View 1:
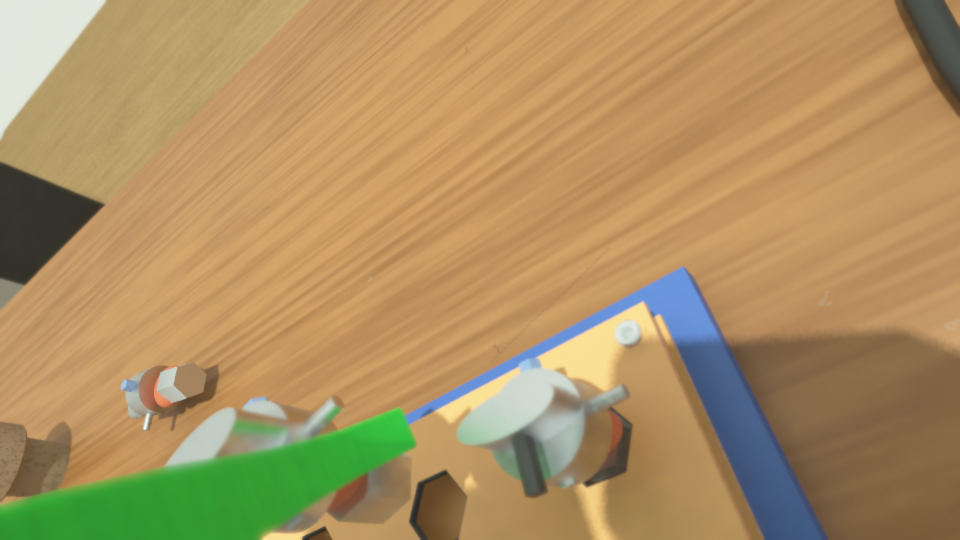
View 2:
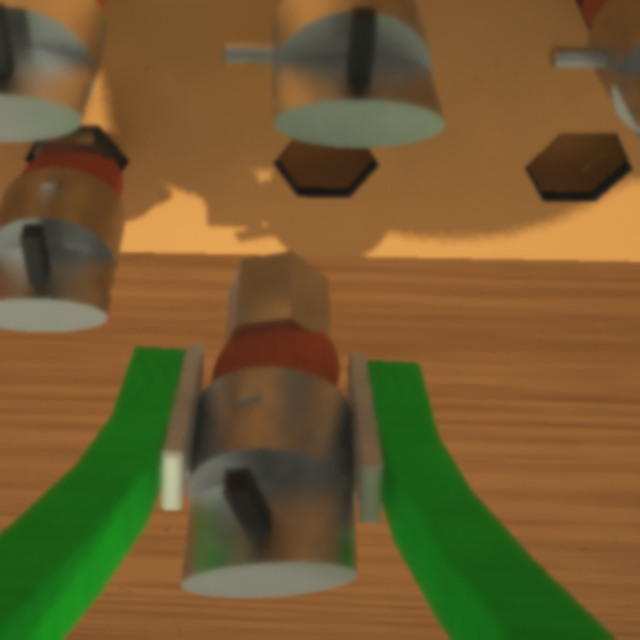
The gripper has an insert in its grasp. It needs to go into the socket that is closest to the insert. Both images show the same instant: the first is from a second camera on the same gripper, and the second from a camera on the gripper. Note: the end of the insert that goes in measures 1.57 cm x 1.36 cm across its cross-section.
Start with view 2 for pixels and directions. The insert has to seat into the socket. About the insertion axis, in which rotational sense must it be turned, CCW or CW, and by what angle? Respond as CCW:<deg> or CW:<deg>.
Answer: CW:17
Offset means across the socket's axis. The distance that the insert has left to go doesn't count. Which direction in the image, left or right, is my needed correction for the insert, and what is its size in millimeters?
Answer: Right, 9 mm
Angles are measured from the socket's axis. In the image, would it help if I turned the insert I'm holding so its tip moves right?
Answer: No
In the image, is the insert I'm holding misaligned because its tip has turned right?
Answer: Yes
